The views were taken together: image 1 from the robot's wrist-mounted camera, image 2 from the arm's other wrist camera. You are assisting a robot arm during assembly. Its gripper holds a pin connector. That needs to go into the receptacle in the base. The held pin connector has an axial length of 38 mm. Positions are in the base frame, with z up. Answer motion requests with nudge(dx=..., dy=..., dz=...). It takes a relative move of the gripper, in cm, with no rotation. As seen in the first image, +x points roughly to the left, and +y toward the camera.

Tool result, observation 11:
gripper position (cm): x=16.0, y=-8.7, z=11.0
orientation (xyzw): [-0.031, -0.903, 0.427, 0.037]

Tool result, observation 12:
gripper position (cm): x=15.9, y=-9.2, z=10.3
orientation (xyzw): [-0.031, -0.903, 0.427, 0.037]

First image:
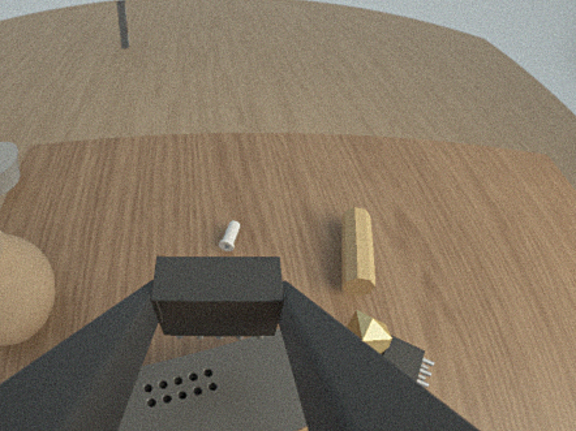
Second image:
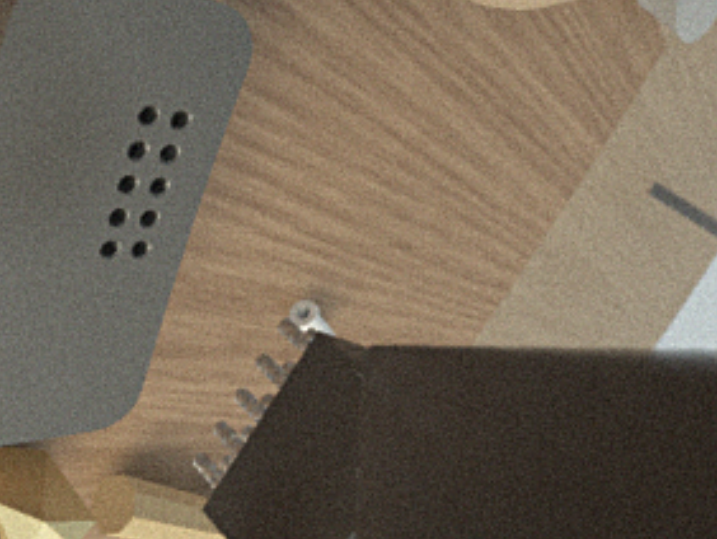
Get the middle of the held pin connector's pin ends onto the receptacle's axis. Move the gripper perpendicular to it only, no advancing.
nudge(dx=2.0, dy=1.2, dz=0.0)
